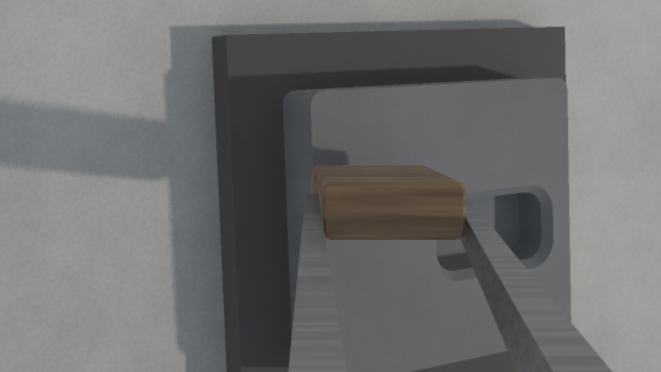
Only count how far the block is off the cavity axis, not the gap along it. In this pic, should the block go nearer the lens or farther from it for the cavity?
Farther
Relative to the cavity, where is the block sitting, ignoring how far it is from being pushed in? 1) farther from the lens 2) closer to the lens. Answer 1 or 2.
2
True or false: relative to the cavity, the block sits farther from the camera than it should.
False
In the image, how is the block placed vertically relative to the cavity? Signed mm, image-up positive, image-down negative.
+2.8 mm
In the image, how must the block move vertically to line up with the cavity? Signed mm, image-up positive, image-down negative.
-2.8 mm
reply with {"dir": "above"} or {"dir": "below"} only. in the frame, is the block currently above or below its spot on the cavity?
{"dir": "above"}
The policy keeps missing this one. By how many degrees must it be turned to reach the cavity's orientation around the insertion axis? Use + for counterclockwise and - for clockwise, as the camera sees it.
2.5°
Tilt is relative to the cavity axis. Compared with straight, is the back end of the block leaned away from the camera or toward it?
Toward the camera
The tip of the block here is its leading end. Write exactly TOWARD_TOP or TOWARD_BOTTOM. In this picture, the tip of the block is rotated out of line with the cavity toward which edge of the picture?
TOWARD_TOP
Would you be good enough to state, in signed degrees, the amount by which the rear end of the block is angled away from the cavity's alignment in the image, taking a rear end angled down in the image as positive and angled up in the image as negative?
+5.3°
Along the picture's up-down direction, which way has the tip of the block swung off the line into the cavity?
Upward
